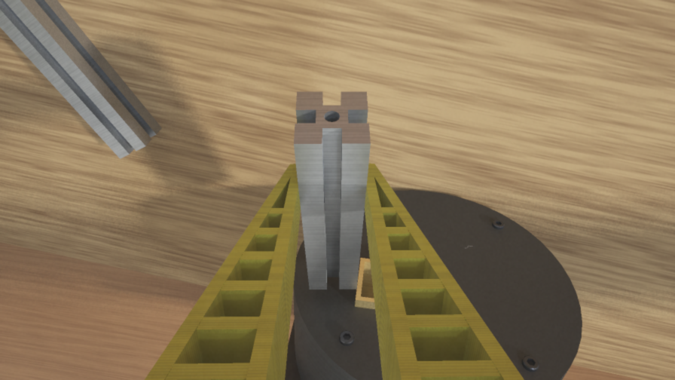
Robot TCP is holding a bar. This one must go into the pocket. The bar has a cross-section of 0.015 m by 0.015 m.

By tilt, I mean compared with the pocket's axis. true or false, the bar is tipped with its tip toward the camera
false
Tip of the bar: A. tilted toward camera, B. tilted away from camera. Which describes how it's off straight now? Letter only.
B
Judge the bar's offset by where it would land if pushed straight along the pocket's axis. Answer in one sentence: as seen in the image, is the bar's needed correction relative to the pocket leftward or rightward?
Its needed correction is rightward.
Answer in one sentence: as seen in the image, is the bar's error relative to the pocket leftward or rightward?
Its error is leftward.
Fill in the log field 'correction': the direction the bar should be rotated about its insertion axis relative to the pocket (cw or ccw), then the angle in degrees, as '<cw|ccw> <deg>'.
cw 8
